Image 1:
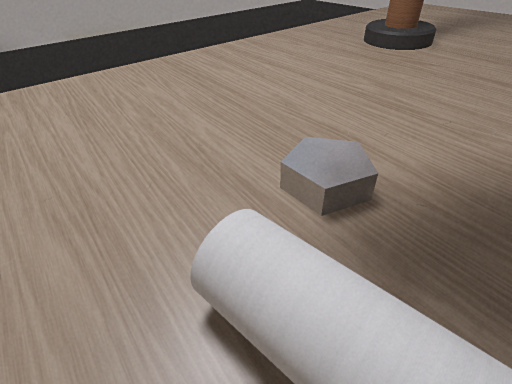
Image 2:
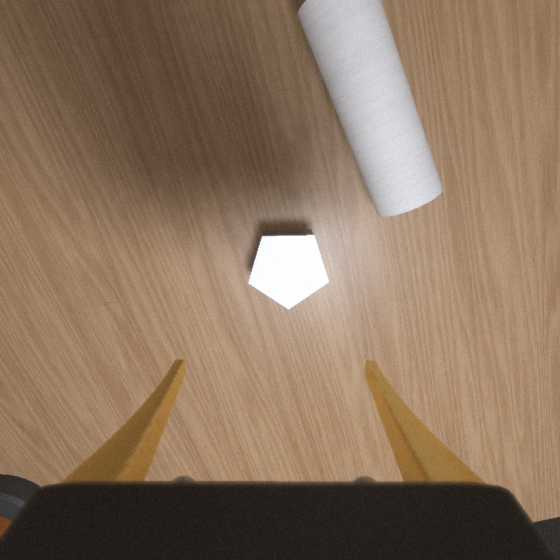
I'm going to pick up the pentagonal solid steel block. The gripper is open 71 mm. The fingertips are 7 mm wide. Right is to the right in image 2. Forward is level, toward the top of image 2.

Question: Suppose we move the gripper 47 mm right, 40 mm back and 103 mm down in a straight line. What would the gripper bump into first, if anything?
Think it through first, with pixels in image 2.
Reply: Path of the gripper's tip: [275, 366] to [342, 331]
Height above the table: 122 mm to 19 mm
Nothing is in the way.
Answer: Nothing
